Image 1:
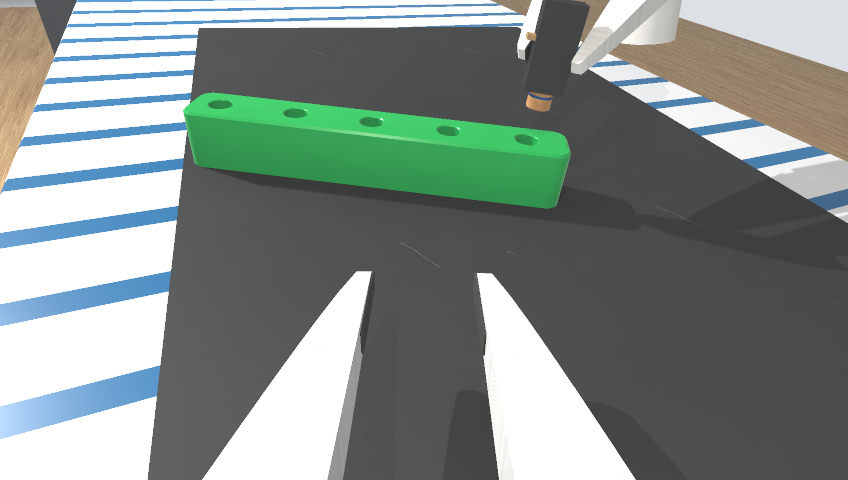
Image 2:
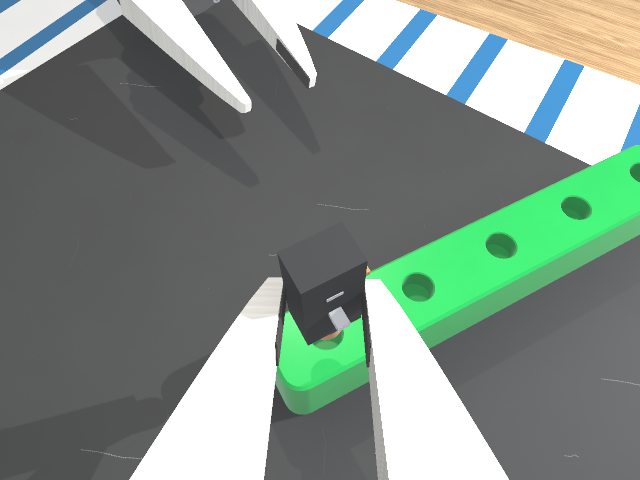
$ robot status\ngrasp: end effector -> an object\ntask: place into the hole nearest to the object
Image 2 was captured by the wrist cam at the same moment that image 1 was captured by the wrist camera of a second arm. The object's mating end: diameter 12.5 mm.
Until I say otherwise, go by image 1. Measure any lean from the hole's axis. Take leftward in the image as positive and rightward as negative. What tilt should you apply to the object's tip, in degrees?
-3°

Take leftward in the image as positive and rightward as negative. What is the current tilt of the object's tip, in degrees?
3°

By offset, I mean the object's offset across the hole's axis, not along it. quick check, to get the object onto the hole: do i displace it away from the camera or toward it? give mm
toward the camera, 3.6 mm

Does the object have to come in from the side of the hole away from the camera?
Yes

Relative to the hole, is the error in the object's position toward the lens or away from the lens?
Away from the lens

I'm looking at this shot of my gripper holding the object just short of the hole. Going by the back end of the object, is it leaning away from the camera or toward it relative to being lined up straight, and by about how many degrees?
Away from the camera, 3°

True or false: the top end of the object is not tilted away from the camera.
False

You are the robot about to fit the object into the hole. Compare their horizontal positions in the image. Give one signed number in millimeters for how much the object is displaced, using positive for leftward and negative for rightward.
-1.7 mm

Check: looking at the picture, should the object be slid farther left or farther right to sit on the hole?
Farther left
